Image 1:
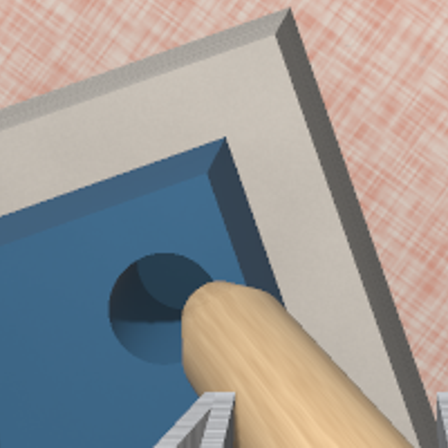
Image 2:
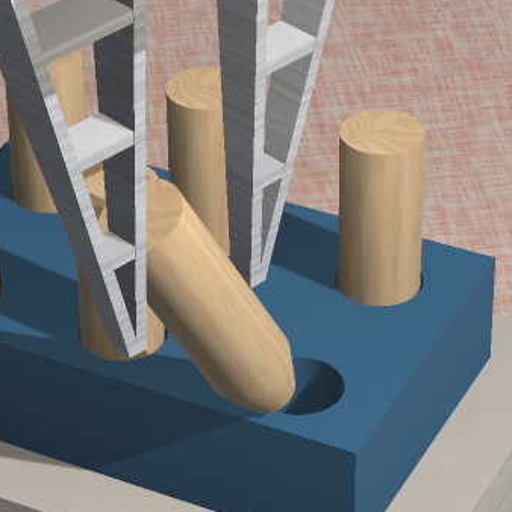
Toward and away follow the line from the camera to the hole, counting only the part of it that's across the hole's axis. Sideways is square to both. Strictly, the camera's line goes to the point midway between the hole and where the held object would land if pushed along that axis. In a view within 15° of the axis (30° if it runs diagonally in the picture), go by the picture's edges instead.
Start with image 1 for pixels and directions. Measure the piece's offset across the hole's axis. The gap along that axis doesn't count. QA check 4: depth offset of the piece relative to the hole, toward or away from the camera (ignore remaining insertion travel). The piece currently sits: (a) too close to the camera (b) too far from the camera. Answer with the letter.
a

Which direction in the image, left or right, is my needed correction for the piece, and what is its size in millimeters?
Left, 8.4 mm

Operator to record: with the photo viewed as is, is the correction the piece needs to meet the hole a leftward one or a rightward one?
Leftward

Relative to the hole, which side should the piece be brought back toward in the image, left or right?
Left

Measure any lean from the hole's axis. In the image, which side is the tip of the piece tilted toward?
Left

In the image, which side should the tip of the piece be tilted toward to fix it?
Right

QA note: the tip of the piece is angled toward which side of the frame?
Left
